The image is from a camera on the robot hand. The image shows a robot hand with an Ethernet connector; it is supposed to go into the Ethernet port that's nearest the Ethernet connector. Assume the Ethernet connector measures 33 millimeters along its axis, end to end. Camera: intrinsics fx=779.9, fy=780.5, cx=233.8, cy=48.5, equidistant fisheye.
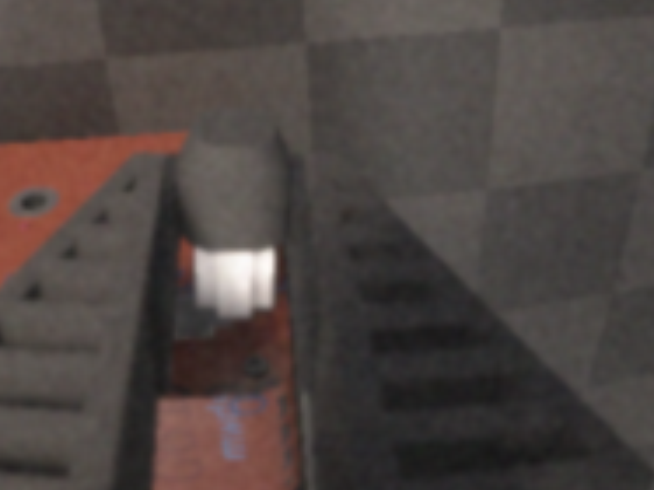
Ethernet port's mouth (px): [194, 311]
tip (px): [234, 293]
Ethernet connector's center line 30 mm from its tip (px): [234, 143]
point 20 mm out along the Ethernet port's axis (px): [177, 220]
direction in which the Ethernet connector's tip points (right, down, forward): [0.00, 0.89, 0.46]
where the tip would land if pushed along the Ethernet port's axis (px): [237, 314]
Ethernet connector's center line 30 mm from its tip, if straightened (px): [214, 138]
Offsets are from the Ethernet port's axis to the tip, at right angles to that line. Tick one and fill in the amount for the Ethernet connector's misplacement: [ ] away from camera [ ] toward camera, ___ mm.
Toward camera, 2.3 mm
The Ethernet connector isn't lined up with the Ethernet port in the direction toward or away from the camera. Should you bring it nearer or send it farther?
Farther
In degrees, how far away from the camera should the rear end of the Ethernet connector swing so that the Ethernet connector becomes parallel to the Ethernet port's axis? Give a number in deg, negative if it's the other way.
3
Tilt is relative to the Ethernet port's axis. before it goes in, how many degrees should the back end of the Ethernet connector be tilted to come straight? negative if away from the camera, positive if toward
-3°
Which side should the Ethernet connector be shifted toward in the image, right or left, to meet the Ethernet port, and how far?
Left, 7.1 mm
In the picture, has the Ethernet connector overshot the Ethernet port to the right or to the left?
It has overshot to the right.
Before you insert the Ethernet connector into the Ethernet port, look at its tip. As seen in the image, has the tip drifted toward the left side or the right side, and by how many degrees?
The left side, 5 degrees
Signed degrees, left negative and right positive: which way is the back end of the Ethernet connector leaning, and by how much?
+5°
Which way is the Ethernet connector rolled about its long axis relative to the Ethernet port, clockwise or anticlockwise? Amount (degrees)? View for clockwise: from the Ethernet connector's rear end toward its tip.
0 degrees
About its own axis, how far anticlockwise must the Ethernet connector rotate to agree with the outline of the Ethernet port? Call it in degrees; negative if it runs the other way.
0
